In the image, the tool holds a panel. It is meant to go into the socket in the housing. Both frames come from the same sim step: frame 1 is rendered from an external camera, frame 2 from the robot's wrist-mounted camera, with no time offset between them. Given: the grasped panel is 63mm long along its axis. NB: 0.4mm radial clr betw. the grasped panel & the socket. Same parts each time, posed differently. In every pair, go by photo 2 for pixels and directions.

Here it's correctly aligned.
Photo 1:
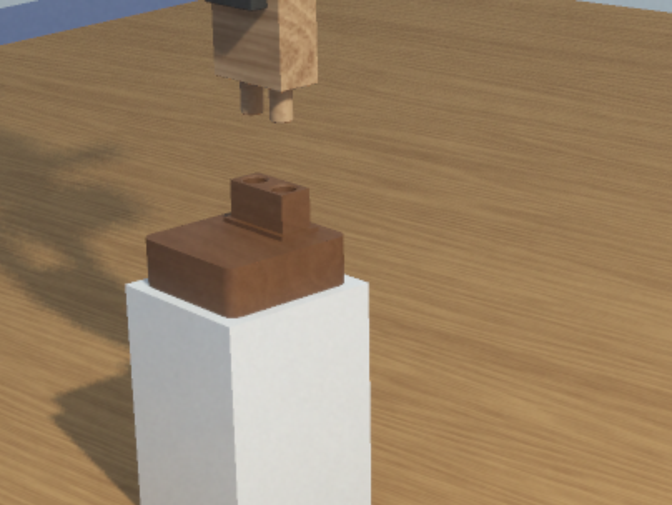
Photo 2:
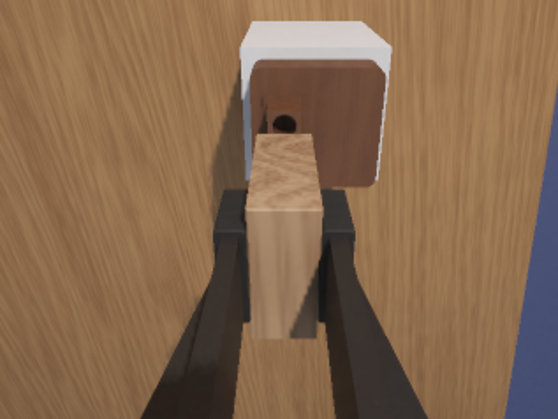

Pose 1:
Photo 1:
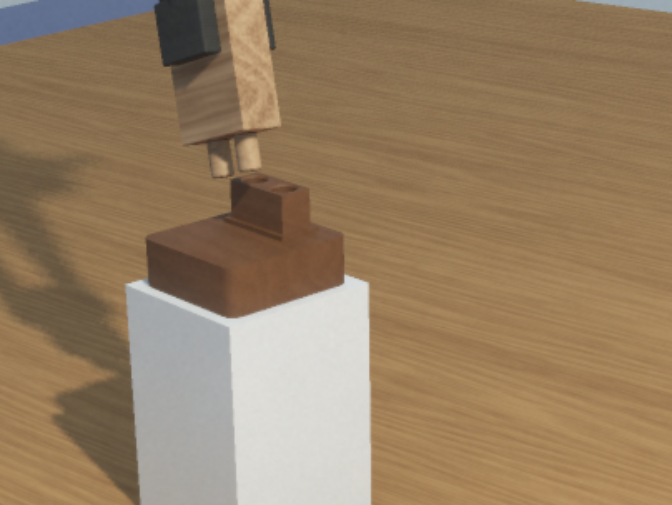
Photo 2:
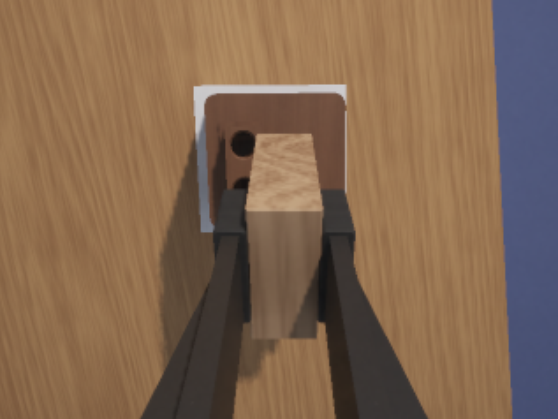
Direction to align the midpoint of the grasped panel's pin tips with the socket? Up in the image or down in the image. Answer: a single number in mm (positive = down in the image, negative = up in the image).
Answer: -1.3
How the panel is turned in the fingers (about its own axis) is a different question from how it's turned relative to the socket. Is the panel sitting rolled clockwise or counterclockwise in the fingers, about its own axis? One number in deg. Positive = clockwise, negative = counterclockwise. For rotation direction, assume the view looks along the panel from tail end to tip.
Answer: 0
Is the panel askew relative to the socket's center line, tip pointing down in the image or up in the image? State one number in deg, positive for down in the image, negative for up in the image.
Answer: -19
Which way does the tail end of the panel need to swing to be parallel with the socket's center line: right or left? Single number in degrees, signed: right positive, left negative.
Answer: 6
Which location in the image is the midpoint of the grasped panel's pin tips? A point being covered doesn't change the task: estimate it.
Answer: (284, 172)
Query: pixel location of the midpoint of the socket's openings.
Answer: (244, 168)
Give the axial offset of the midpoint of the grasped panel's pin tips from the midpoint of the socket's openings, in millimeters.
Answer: 6.0 mm

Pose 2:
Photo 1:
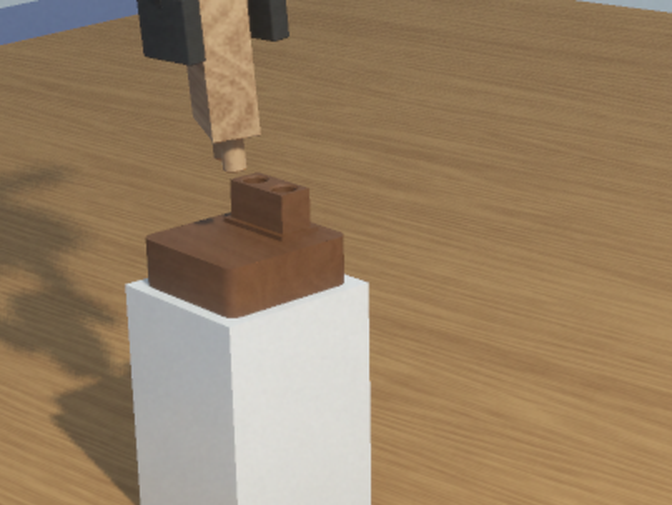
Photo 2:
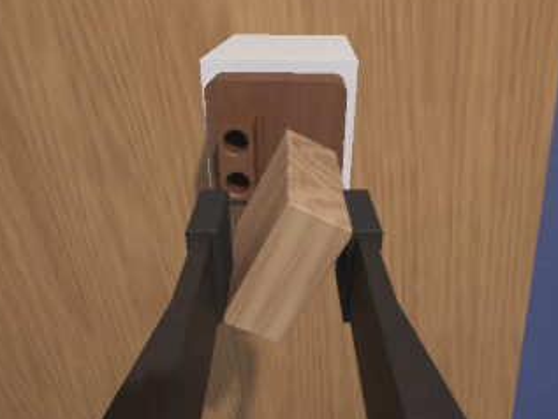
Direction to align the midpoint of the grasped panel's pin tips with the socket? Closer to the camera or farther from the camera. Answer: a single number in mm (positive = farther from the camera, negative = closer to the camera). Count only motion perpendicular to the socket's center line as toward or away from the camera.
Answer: 6.8
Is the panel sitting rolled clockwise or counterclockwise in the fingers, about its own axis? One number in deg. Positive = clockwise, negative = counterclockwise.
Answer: 27
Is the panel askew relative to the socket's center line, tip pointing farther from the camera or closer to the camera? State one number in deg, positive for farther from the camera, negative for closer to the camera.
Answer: -1
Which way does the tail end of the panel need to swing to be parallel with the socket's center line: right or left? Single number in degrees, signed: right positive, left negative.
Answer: -4
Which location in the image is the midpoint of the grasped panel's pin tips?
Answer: (284, 172)
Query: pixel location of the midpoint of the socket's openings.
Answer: (236, 164)
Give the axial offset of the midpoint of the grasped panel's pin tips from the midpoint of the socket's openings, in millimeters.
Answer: 11.5 mm

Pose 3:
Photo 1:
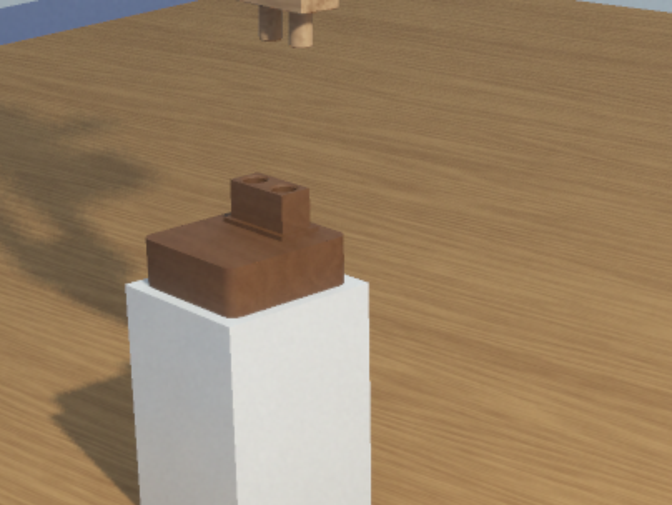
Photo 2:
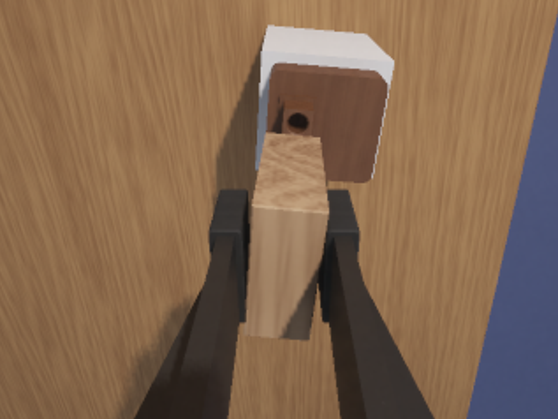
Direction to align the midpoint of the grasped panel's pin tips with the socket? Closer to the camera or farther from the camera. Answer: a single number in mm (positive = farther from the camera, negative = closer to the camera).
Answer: 6.8
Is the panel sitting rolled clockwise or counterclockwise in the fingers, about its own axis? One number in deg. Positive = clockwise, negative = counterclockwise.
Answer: 5
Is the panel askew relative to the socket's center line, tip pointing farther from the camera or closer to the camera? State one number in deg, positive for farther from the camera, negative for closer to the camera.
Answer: 0
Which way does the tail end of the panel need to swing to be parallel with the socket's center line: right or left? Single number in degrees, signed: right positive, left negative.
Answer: 1
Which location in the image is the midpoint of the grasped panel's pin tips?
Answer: (288, 173)
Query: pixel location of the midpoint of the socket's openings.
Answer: (295, 142)
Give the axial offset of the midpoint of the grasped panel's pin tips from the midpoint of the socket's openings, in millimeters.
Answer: 50.8 mm
